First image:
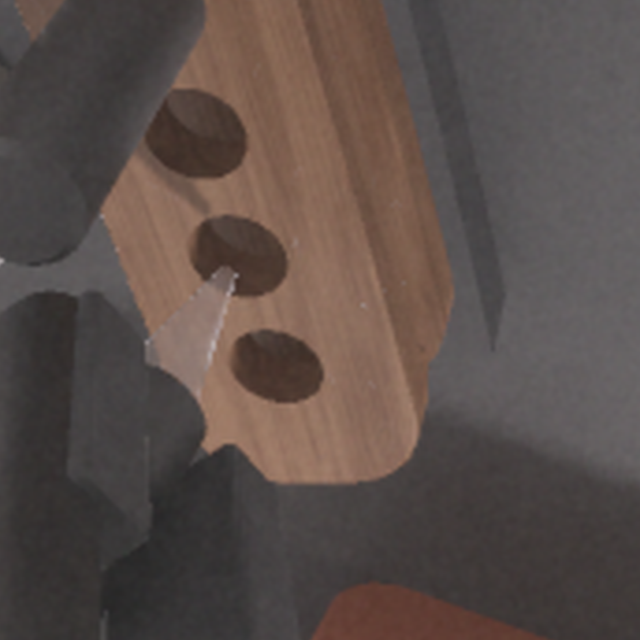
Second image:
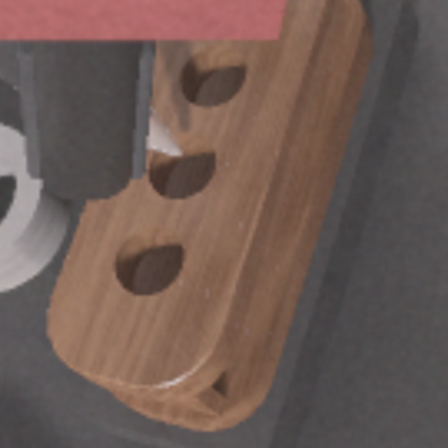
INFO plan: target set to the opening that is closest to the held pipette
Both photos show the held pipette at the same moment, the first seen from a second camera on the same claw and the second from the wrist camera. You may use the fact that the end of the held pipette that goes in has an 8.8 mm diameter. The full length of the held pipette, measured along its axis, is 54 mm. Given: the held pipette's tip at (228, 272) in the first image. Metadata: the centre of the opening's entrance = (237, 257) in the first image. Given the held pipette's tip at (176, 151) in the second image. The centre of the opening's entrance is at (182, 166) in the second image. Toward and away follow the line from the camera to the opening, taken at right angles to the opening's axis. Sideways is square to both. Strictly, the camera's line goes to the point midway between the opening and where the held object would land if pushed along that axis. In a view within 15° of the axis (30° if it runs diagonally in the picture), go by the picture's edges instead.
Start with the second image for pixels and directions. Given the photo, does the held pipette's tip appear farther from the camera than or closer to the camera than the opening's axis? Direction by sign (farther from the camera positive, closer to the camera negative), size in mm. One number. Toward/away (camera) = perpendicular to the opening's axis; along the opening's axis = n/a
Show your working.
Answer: The second image: tip at (176, 151), opening at (182, 166)
The first image: tip at (228, 272), opening at (237, 257)
Let g be the gap along the axis, d the offset away from the second image's camera, and s the offset to the right in the second image
s ≈ 0.8 mm
In the second image it looks 2.3 mm out along the axis: 0.54 g + 0.84 d = 2.3
In the first image it looks 1.9 mm out along the axis: 0.66 g - 0.75 s = 1.9
Solving: g = 3.8 mm, d = 0.3 mm
Answer: 0.3
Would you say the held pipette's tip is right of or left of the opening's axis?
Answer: right
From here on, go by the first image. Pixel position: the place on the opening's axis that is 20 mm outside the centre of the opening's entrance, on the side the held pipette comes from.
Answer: (182, 380)
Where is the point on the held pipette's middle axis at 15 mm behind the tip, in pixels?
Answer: (168, 372)
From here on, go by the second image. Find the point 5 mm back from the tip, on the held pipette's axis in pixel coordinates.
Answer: (159, 138)
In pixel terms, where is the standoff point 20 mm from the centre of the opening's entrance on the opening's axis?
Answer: (132, 108)
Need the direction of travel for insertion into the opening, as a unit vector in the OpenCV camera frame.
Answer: [0.42, 0.45, 0.78]
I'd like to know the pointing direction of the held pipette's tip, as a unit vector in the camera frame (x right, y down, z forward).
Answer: [0.57, 0.42, 0.71]
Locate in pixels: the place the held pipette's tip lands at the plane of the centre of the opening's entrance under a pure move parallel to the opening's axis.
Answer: (185, 161)
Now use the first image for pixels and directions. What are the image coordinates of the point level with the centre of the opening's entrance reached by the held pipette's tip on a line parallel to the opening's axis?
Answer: (237, 251)
